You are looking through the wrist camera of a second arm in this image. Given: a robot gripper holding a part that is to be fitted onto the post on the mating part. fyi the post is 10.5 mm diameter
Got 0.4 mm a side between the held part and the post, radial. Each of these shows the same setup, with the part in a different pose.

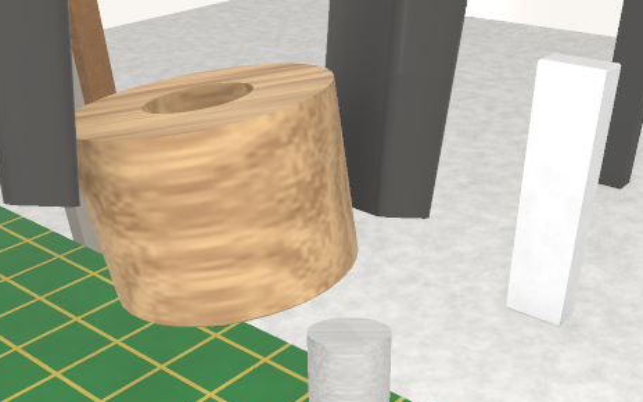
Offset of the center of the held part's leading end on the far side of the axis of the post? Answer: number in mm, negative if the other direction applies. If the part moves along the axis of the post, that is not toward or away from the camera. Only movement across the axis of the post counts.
-2

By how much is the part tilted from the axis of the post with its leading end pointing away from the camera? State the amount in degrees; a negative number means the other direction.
+8

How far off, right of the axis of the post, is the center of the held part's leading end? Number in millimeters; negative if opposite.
-13

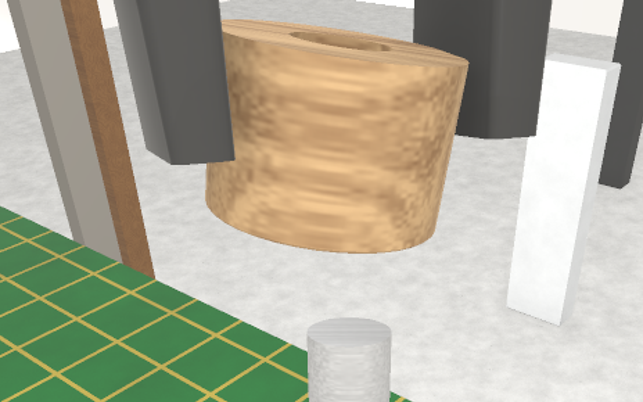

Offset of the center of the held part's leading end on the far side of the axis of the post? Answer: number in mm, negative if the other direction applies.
+4

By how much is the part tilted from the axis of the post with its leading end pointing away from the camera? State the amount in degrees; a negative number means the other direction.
+6

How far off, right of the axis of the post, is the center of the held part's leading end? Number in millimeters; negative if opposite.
-3

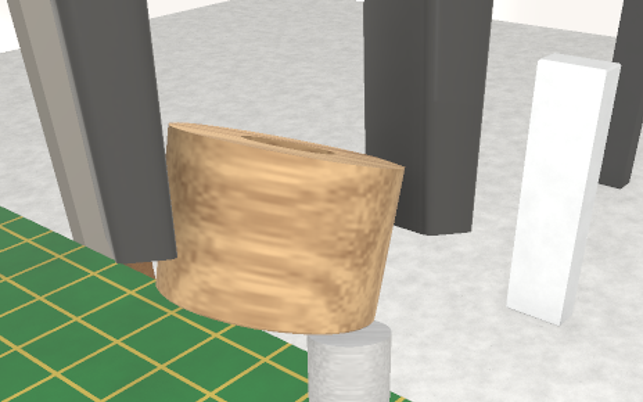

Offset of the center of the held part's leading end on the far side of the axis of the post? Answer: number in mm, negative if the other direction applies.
+4

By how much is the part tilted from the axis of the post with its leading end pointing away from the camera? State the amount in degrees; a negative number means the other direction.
-3

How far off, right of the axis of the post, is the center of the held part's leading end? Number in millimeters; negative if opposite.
-10

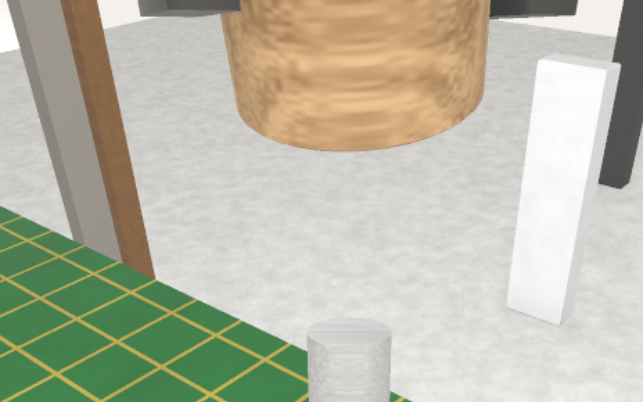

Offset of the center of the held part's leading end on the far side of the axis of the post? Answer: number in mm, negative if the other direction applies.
+4

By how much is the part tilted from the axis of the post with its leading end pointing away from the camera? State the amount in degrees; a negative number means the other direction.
+20

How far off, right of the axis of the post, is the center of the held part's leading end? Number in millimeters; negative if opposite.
+1

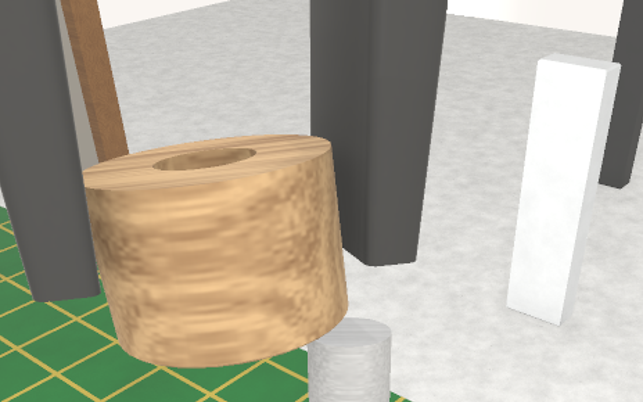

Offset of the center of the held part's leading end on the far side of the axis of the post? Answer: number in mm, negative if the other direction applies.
-1

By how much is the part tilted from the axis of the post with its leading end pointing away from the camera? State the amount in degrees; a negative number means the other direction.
+2

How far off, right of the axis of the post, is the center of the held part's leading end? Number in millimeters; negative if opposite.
-14

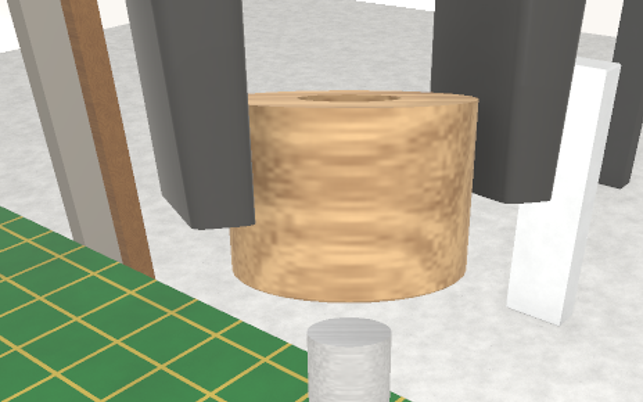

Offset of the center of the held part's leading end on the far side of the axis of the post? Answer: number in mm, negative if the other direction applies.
0

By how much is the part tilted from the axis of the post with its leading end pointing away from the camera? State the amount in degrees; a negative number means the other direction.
0

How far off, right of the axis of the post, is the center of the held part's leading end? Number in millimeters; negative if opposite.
0
